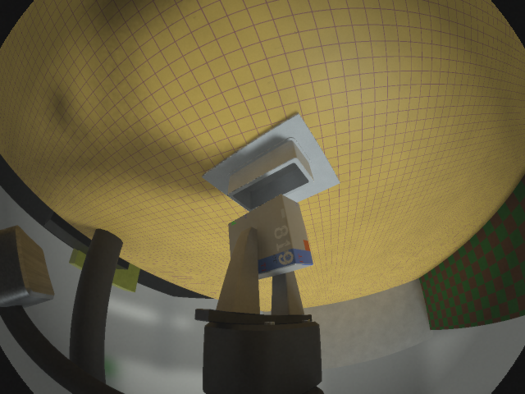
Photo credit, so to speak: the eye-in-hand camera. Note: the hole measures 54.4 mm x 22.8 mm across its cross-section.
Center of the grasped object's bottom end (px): (261, 214)
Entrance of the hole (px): (269, 188)
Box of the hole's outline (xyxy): [231, 162, 309, 209]
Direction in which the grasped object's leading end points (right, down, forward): [-0.13, -0.85, 0.51]
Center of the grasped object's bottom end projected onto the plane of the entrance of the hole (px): (261, 200)
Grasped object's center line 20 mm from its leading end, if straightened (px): (262, 238)
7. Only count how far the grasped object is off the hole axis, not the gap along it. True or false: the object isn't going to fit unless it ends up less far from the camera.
True
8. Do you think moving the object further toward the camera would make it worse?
No
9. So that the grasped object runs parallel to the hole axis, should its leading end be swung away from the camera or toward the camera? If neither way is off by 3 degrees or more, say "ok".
Away
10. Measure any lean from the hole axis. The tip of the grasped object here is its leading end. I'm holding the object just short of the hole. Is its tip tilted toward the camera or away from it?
Toward the camera.
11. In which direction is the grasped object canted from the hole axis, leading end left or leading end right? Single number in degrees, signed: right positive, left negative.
-6
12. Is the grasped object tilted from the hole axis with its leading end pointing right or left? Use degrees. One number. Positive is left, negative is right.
6
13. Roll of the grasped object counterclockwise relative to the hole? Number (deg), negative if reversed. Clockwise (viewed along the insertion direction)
7
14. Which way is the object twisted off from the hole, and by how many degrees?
Counterclockwise, 7°
